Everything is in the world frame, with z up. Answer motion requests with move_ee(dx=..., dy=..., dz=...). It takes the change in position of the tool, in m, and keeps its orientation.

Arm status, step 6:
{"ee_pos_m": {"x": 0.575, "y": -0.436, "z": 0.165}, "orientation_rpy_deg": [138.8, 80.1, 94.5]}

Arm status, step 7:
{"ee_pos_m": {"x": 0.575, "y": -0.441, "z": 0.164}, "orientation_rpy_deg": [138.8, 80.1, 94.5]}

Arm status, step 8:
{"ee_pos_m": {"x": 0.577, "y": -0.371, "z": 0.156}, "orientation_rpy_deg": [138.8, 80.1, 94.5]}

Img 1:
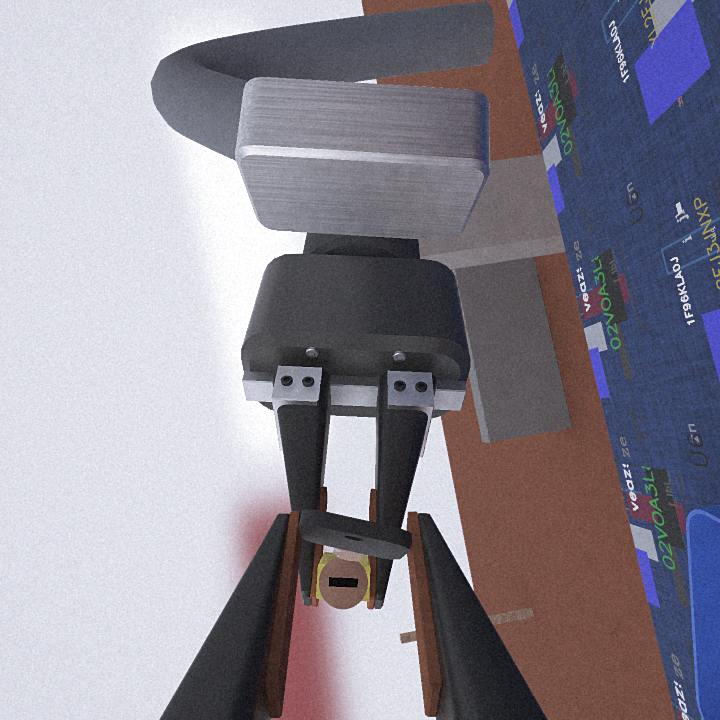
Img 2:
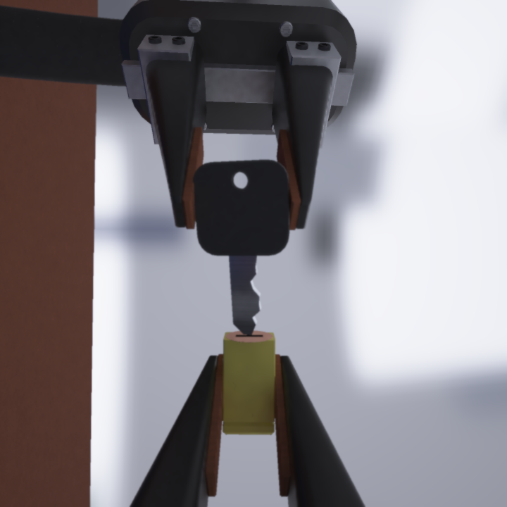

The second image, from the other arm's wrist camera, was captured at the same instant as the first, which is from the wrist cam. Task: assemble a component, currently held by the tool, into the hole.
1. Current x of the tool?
0.577 m
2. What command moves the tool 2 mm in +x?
move_ee(dx=0.002, dy=0.000, dz=0.000)
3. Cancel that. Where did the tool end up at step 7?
{"x": 0.575, "y": -0.441, "z": 0.164}
